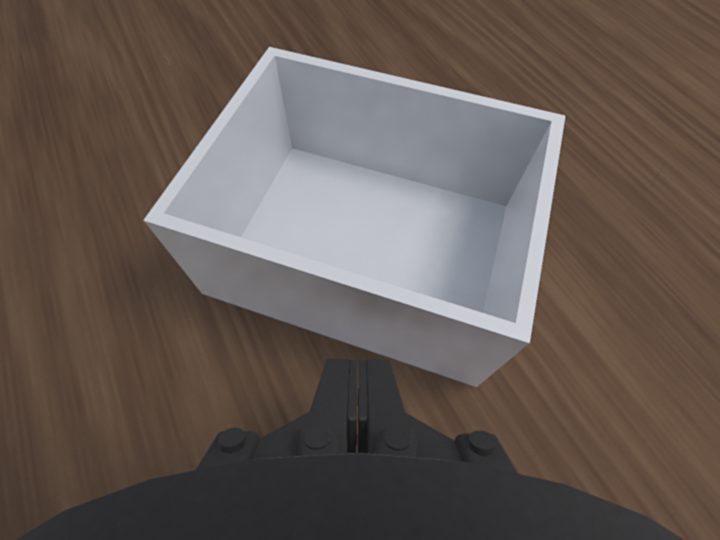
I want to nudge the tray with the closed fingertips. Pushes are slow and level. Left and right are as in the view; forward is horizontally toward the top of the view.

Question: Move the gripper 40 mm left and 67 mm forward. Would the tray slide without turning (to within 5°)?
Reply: No.
